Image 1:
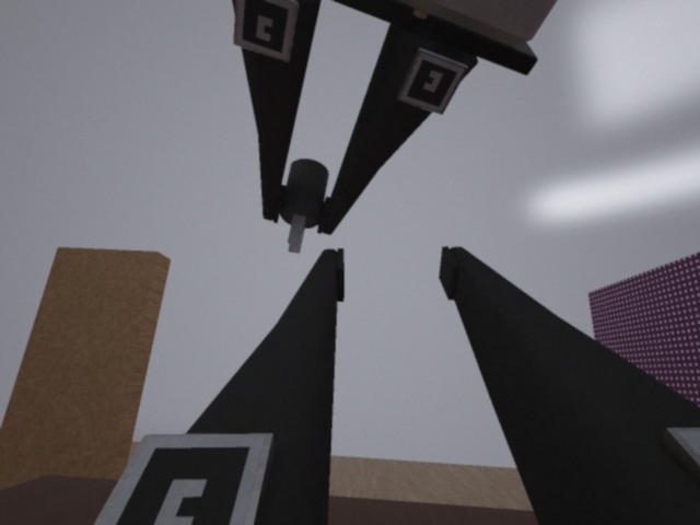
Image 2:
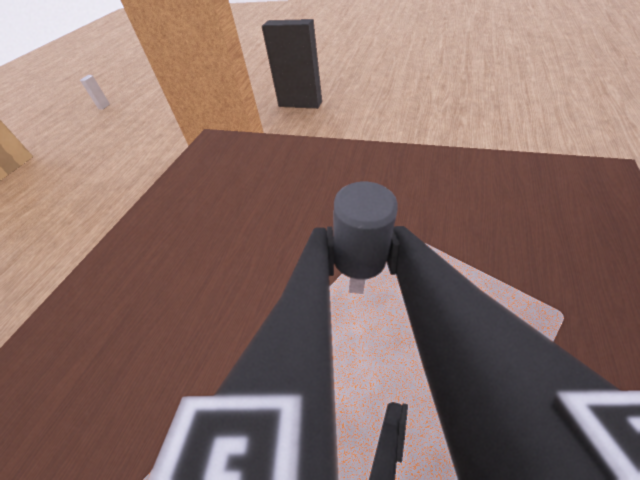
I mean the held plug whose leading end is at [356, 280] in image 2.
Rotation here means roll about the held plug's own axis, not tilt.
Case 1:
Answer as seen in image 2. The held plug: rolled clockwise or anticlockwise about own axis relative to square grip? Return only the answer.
clockwise
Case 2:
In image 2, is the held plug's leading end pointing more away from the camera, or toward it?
away
